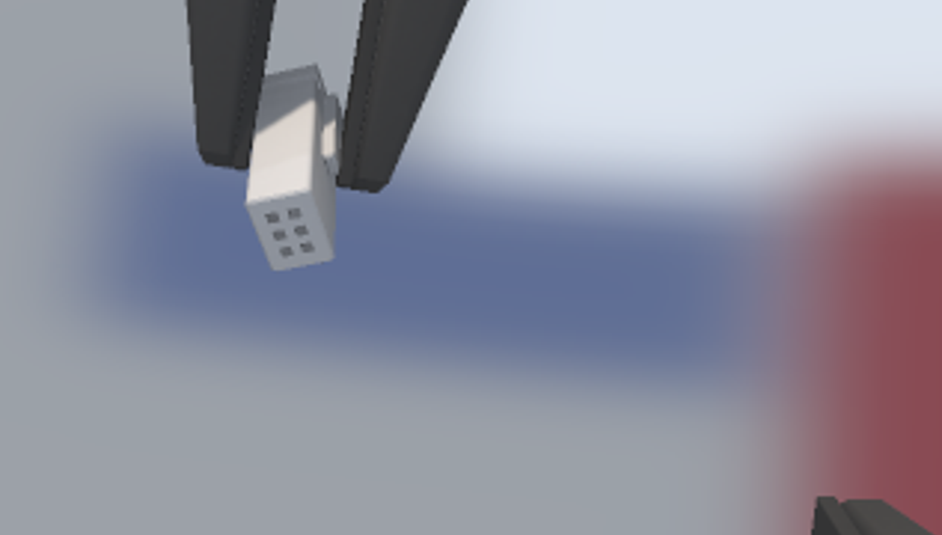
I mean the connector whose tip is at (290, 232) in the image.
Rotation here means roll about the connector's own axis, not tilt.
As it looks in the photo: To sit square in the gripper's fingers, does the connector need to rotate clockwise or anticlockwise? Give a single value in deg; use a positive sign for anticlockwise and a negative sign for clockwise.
-25
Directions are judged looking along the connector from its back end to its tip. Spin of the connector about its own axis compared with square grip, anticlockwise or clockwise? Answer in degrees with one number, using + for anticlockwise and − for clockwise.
-25
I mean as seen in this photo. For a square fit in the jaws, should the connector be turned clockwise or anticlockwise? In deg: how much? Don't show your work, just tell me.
25° clockwise
